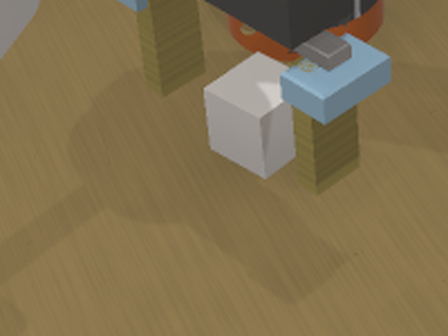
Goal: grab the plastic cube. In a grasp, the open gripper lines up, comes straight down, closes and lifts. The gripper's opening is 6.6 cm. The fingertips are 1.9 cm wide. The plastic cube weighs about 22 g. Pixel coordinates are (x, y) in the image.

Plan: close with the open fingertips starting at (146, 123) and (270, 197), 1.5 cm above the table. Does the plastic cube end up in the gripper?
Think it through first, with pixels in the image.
Way in: clear.
Between the pads: nothing. They close 0.8 cm to the side of it.
Answer: No.
